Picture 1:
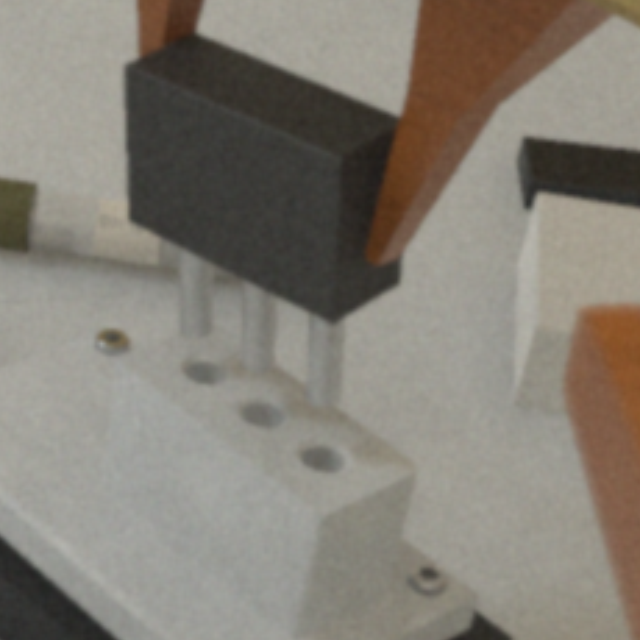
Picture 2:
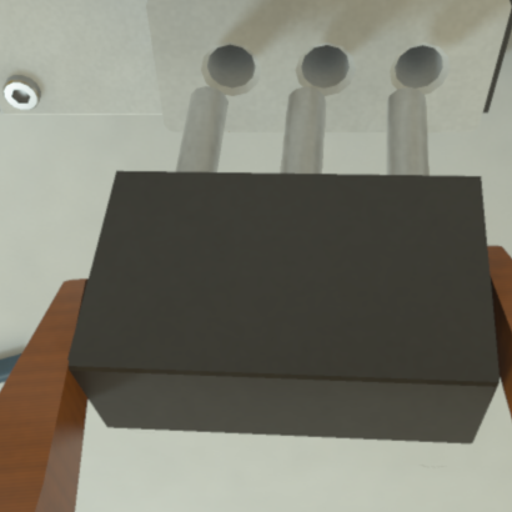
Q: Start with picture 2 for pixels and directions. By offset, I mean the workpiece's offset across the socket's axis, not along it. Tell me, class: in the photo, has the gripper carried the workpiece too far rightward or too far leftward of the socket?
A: It has carried it too far leftward.
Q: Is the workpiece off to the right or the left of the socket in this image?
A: The left
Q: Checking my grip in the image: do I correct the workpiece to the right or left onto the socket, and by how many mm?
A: Right, 2.6 mm
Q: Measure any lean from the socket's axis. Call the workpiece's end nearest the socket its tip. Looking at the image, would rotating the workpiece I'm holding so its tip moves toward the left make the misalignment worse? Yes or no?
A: No
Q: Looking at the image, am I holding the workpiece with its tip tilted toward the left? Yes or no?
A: No
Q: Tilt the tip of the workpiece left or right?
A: Left
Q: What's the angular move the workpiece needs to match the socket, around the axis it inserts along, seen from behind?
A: 4 degrees clockwise
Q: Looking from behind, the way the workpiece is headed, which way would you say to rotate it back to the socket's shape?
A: Clockwise.
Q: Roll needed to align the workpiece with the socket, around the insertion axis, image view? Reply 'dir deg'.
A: cw 4
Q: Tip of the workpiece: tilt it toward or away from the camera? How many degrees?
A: Away, 5°
